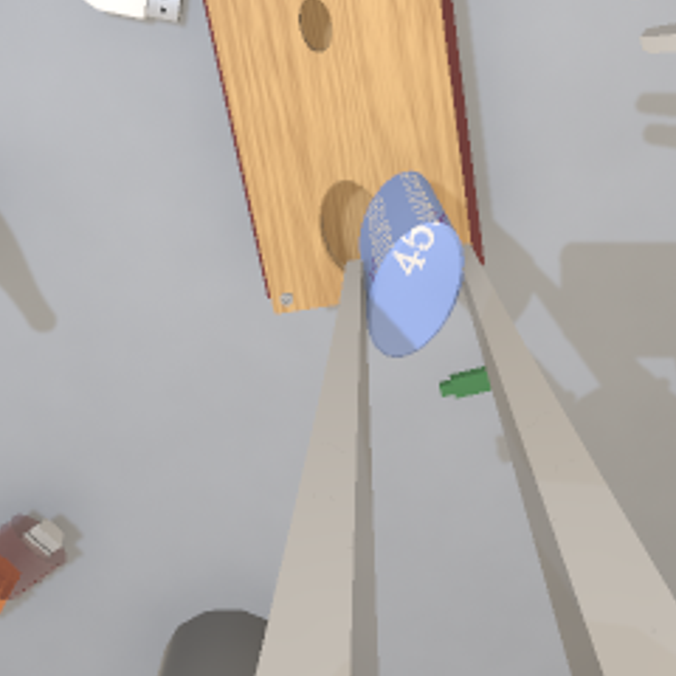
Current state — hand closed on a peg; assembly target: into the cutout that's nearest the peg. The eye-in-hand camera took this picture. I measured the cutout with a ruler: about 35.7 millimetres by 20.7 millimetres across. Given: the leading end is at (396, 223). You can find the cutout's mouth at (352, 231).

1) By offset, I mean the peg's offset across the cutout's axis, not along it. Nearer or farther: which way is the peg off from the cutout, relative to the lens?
Nearer
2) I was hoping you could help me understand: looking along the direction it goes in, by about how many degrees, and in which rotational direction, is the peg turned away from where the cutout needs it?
30° clockwise
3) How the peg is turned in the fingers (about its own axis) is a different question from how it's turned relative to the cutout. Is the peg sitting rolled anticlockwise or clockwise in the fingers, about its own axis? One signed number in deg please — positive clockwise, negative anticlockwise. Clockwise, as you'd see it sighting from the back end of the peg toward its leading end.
30
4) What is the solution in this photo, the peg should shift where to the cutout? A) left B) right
A
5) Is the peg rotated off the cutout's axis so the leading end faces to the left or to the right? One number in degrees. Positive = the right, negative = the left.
-2
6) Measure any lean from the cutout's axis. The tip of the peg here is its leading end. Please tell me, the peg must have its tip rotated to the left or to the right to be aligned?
To the right.
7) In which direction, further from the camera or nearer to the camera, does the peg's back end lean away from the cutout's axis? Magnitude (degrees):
4 degrees nearer
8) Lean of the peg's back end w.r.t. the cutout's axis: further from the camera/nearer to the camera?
Nearer
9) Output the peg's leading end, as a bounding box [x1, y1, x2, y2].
[362, 173, 429, 271]
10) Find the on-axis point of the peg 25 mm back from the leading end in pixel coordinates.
(403, 250)
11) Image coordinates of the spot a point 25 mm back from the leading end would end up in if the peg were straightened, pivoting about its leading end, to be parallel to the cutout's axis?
(401, 256)
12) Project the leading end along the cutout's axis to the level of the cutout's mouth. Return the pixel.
(392, 198)
